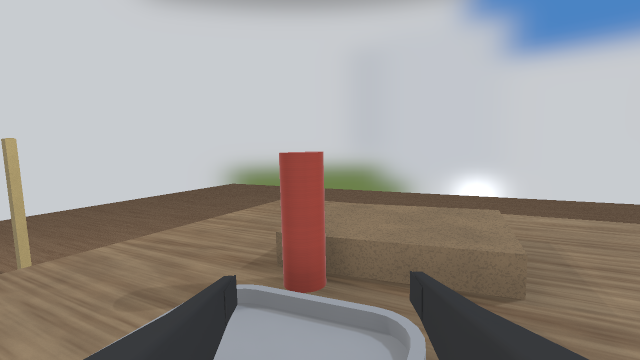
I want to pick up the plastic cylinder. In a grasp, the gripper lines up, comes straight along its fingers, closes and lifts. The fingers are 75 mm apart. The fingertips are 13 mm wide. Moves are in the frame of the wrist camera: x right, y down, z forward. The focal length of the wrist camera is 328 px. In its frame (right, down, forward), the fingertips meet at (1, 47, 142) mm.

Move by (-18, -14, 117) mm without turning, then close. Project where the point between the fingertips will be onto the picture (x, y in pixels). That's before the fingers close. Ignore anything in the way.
(298, 221)

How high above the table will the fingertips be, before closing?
57 mm

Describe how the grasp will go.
It slips out as the fingers close.
